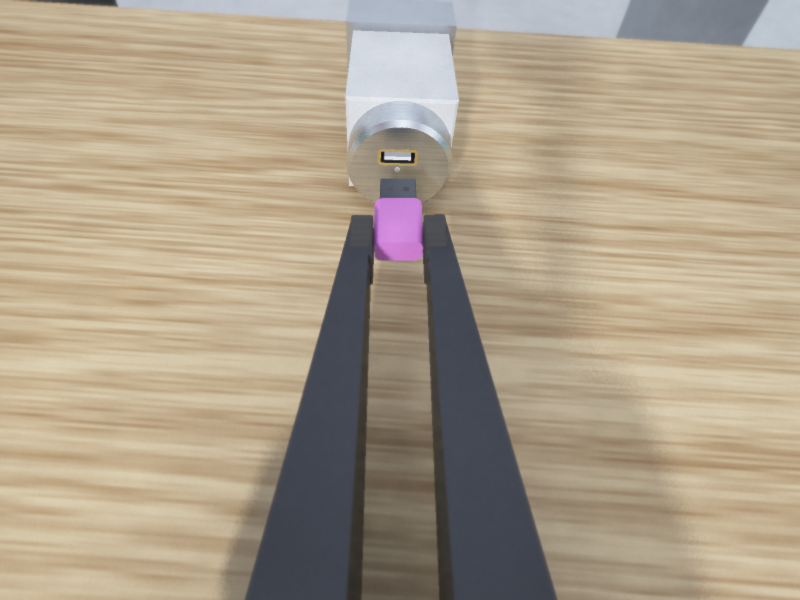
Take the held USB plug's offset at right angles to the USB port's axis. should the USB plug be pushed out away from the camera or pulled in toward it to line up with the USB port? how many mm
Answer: pushed out away from the camera, 0.8 mm

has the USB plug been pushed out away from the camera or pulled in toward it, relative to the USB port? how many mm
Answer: pulled in toward the camera, 0.8 mm
